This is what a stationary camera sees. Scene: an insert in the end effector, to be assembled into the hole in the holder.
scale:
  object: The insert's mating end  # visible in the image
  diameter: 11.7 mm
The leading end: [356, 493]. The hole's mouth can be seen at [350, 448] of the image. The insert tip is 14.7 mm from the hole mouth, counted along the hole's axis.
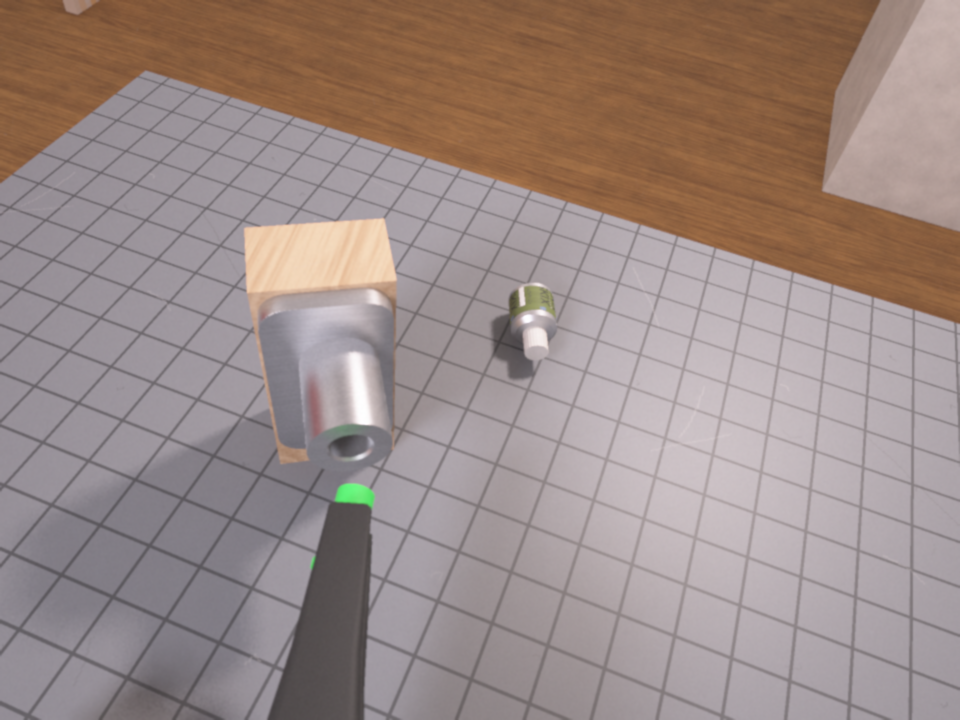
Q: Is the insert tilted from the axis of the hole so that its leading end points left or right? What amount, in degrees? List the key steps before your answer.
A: Leading end at [356, 493]
10 mm back along its center line: [349, 522]
If it were straight, that would be at [360, 522]
The difference has a component of 10.5 px left
At about 3.34 px/mm, that's 10.5 / 3.34 = 3.1 mm
Its tail end leans asin(3.1 / 10) = 18° that way, so its leading end points right
So: Right, 18°
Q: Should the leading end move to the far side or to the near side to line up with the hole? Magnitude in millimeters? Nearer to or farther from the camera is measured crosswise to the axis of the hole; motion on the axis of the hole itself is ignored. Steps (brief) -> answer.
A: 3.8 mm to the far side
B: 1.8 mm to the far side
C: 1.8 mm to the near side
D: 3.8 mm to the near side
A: Leading end at [356, 493], hole at [350, 448]
Gap along the axis ≈ 14.7 mm
Pushed straight in, it lands at [351, 454]
Its miss has a component of 6.3 px to the far side
Scale that way ≈ 1.68 px/mm
Offset = 6.3 / 1.68 = 3.8 mm
So: D
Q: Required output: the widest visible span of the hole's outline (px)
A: 43 px
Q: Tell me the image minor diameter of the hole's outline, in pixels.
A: 23 px
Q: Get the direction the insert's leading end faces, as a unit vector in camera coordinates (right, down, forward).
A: [0.11, -0.75, 0.65]
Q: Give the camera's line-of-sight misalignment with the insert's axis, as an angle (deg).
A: 61°
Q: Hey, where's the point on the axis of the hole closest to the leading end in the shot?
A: [355, 487]
